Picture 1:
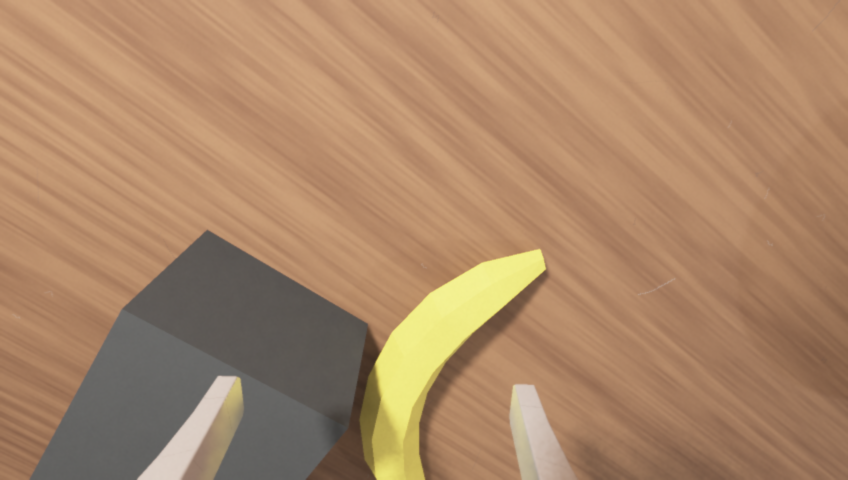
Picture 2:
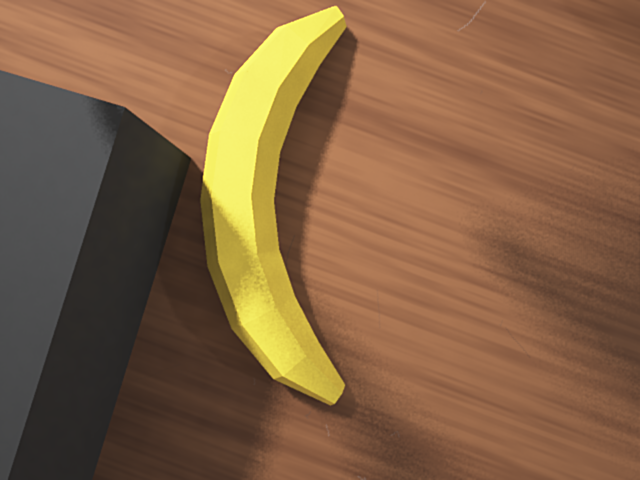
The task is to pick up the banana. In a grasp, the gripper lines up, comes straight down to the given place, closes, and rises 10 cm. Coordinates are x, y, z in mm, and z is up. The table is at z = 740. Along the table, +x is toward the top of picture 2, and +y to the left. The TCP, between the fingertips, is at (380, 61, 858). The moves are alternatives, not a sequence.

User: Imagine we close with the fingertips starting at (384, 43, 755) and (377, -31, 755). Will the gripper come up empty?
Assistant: Yes

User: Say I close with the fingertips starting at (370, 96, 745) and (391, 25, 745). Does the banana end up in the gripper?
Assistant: No.

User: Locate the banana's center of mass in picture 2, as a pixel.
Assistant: (262, 200)

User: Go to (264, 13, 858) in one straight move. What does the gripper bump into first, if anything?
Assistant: Nothing
